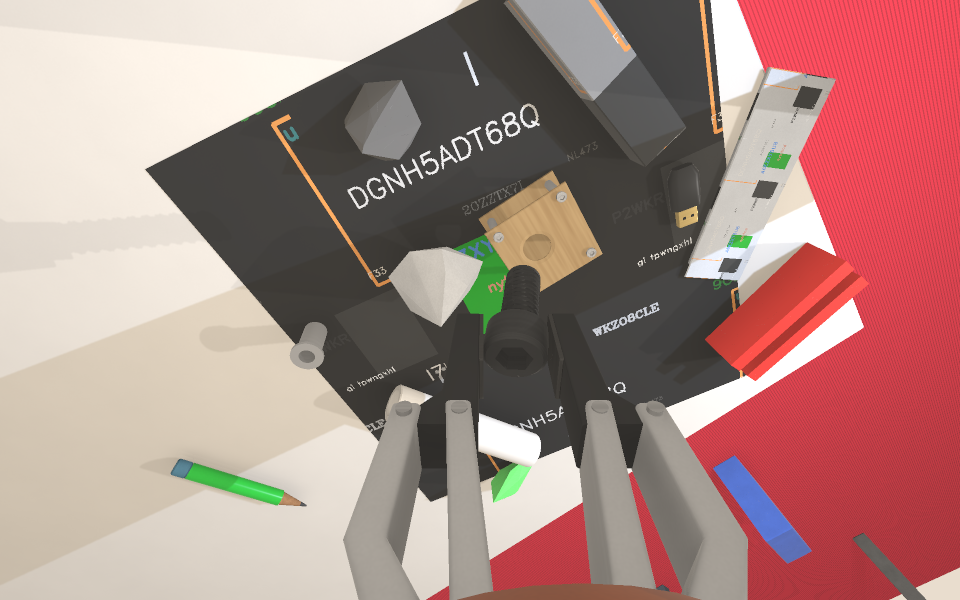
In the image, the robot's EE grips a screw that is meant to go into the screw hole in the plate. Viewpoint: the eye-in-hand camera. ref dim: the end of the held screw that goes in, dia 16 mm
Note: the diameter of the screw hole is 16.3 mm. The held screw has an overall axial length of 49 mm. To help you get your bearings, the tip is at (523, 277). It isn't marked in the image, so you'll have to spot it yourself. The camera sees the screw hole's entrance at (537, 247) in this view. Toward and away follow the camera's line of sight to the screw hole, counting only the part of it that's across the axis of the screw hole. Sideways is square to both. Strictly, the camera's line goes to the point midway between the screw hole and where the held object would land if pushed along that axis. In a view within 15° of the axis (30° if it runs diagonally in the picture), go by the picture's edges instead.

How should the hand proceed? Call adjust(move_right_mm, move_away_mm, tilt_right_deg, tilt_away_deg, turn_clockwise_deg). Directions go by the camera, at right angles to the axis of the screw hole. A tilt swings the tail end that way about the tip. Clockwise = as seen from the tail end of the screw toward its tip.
adjust(13.3, 14.4, 20, -2, 0)
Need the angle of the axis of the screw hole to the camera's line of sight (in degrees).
27.7°
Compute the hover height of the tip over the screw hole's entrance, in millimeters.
46 mm
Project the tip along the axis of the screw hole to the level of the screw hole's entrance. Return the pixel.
(505, 239)
